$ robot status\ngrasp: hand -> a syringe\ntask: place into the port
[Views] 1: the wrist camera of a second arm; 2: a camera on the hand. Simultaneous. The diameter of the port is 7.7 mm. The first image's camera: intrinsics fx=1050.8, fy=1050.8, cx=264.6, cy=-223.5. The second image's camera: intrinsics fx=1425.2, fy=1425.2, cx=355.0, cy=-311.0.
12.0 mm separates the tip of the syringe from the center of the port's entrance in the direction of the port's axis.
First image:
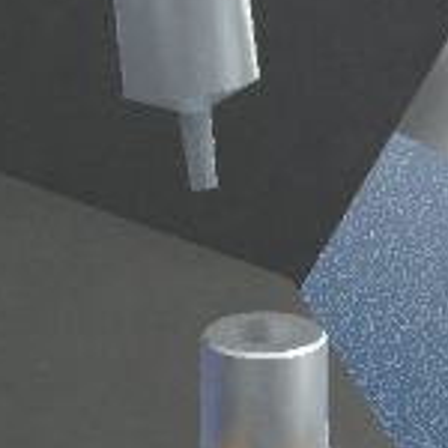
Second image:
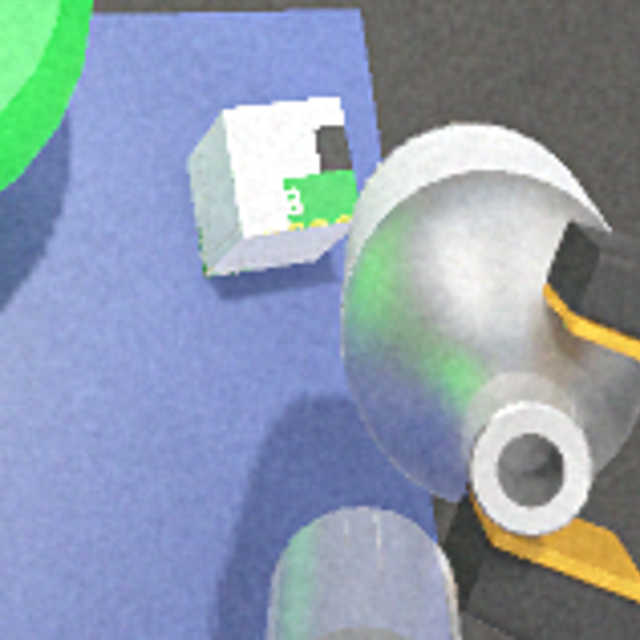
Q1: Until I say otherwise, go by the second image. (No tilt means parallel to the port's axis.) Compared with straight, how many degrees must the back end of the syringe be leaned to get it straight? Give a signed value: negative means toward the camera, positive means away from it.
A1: -8°
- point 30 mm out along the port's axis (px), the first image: (263, 54)
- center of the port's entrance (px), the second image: (531, 470)
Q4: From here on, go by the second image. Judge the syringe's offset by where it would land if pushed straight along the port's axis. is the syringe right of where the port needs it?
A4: no
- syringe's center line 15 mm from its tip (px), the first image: (190, 69)
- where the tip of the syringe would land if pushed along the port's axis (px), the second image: (363, 475)
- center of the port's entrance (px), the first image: (264, 331)
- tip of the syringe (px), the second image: (362, 521)
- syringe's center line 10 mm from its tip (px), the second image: (362, 581)
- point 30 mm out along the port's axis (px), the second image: (566, 601)
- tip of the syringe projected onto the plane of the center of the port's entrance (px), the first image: (203, 285)
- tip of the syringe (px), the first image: (203, 186)
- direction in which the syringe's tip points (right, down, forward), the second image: [0.00, 0.01, 1.00]
